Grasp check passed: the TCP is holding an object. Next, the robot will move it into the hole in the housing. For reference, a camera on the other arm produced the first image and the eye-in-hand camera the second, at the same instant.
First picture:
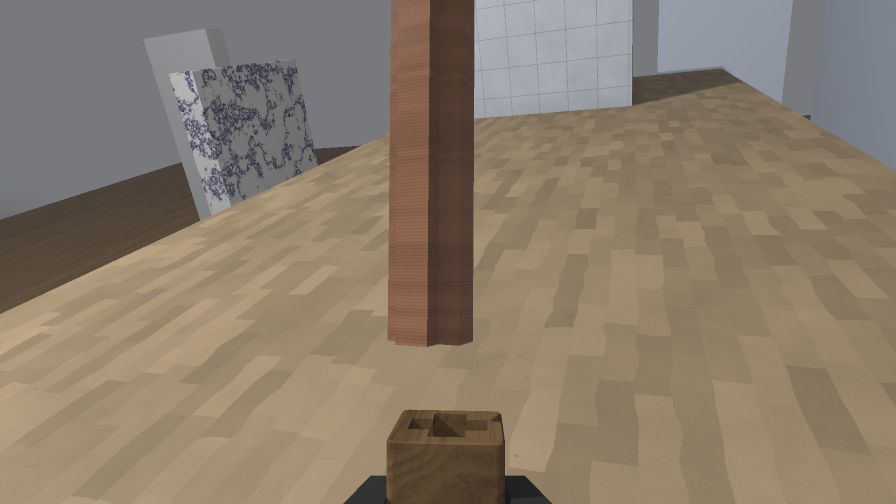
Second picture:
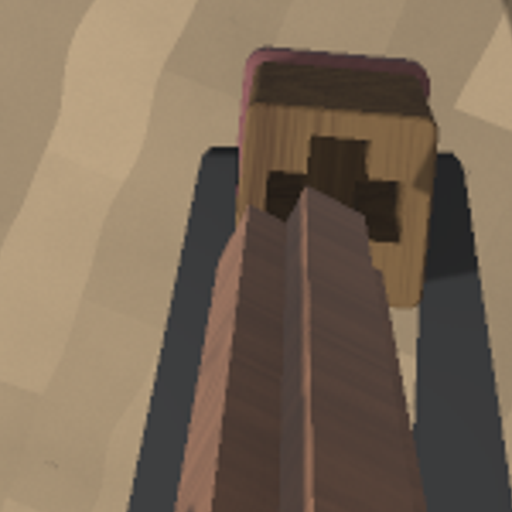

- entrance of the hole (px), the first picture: (448, 424)
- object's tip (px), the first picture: (430, 341)
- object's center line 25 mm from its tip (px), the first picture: (431, 228)
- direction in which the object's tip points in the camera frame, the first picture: [-0.01, 1.00, -0.03]
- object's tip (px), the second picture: (300, 267)
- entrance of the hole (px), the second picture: (334, 206)
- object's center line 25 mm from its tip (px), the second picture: (301, 329)
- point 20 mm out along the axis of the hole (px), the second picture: (337, 246)
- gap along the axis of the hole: 19 mm
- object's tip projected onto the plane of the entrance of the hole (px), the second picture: (301, 227)
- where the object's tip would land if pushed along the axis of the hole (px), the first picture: (429, 428)

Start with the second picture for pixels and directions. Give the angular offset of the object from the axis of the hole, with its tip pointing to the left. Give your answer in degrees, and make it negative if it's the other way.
0

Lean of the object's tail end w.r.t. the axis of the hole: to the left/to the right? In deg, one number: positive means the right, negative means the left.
0

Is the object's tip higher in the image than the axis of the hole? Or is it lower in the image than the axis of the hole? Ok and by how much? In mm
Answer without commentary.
3 mm lower

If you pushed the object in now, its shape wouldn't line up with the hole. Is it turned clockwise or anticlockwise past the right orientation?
It's turned clockwise past it.

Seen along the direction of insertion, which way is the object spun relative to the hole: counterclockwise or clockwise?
It's spun clockwise.

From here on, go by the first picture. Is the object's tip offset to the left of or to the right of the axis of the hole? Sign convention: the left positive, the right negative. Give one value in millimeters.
4

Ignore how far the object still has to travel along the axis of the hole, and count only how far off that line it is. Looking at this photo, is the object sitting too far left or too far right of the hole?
It's sitting too far left.

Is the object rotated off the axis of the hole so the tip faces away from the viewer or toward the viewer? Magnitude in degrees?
0°
